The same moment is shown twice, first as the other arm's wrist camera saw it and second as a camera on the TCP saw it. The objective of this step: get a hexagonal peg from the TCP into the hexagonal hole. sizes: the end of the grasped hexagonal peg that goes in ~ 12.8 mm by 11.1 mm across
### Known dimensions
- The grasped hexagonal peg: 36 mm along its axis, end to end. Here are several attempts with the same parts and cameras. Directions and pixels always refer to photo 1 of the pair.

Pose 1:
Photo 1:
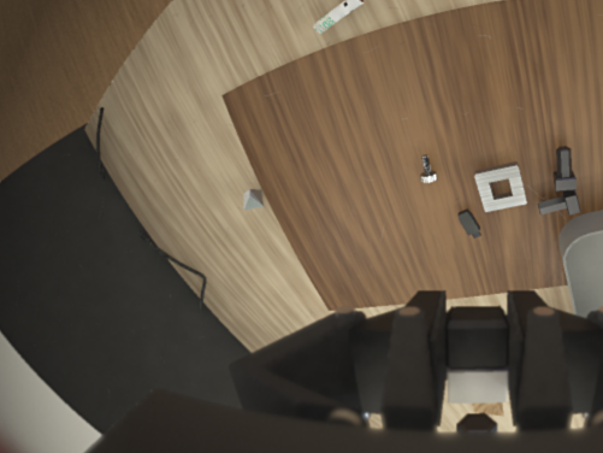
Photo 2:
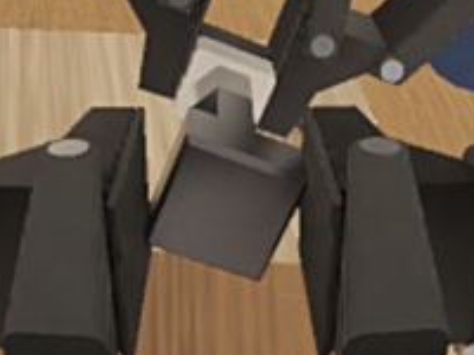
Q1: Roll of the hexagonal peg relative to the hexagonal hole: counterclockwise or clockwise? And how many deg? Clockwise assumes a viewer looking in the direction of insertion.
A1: 0 deg
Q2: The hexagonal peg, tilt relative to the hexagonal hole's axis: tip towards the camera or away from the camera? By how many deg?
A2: 0 deg
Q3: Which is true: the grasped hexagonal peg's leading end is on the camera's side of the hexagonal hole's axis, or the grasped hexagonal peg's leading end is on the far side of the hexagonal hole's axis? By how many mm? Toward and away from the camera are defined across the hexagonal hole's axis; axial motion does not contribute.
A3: 0 mm

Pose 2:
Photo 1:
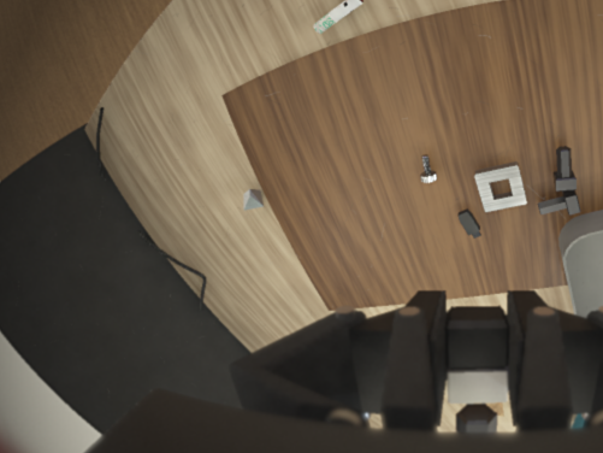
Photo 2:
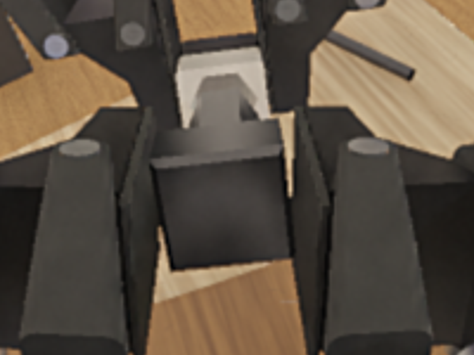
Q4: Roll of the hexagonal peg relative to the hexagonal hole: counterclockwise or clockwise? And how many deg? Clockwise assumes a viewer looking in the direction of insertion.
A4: 0 deg
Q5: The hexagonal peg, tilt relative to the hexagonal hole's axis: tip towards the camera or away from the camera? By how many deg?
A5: 0 deg
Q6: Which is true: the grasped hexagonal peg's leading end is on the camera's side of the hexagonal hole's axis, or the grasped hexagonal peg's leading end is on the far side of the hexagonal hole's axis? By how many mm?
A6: 0 mm

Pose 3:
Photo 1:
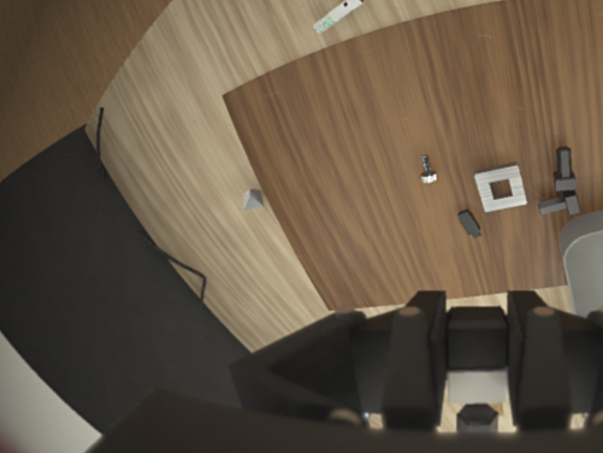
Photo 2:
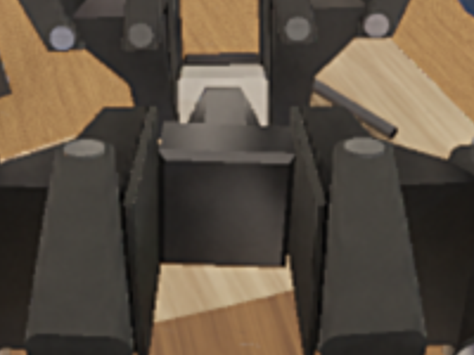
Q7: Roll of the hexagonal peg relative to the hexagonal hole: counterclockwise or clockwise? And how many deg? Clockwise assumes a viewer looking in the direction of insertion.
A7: 3 deg clockwise
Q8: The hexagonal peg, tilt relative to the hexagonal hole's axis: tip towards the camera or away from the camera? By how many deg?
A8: 4 deg towards
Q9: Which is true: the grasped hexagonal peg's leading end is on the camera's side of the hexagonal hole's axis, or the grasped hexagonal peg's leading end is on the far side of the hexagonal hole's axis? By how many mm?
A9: 2 mm to the camera's side

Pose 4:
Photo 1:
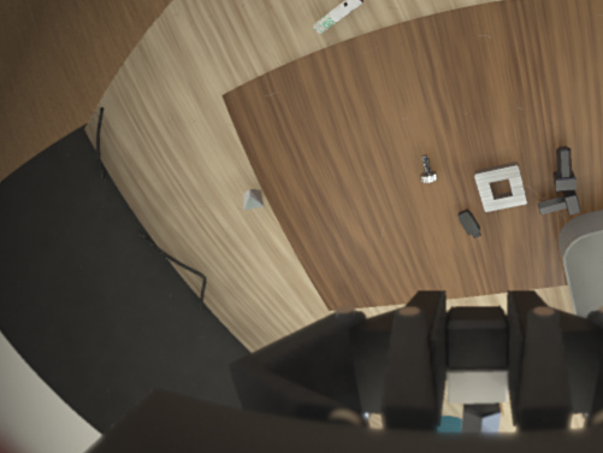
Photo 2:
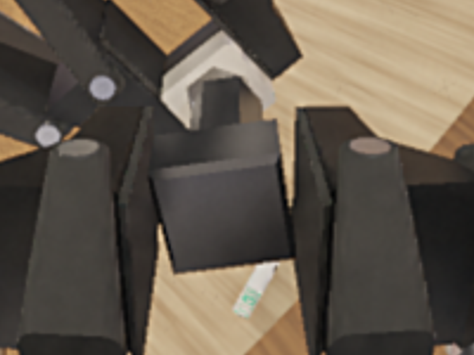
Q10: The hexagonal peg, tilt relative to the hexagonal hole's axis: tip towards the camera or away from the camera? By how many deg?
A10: 0 deg
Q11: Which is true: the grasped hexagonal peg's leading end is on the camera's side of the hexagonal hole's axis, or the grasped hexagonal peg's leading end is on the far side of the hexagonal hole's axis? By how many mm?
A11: 0 mm

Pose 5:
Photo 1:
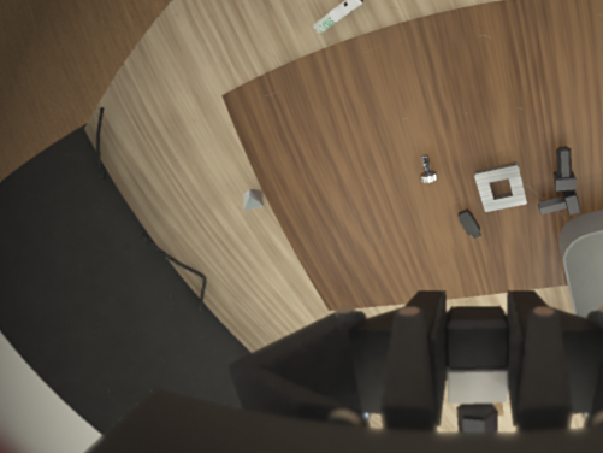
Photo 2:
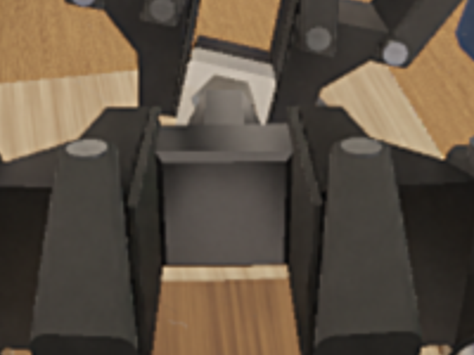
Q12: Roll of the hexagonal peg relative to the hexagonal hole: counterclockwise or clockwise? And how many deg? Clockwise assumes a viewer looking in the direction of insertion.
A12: 13 deg counterclockwise
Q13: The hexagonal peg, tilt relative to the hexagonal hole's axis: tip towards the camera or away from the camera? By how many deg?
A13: 2 deg towards
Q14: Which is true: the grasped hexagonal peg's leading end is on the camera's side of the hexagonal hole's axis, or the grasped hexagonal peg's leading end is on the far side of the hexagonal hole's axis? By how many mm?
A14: 0 mm

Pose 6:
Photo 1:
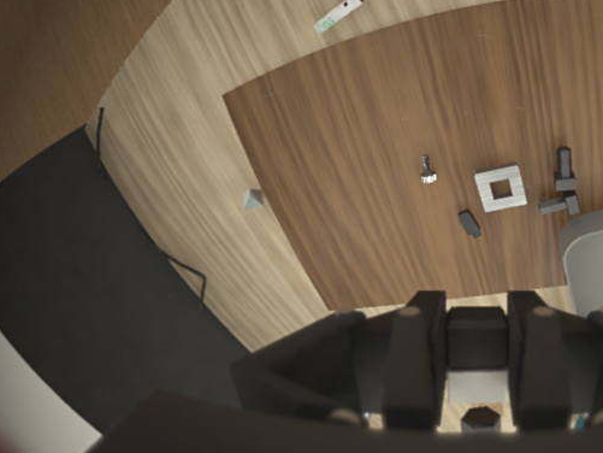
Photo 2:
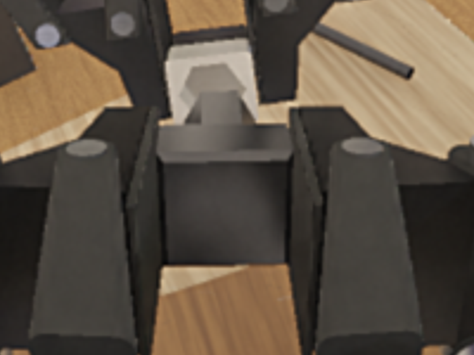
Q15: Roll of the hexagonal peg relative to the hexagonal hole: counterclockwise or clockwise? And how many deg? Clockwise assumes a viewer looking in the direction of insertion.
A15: 7 deg clockwise
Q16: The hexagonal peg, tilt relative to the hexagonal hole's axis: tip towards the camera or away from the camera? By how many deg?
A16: 0 deg
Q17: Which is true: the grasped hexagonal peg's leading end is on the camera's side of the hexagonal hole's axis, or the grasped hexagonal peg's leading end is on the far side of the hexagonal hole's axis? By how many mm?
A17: 2 mm to the far side
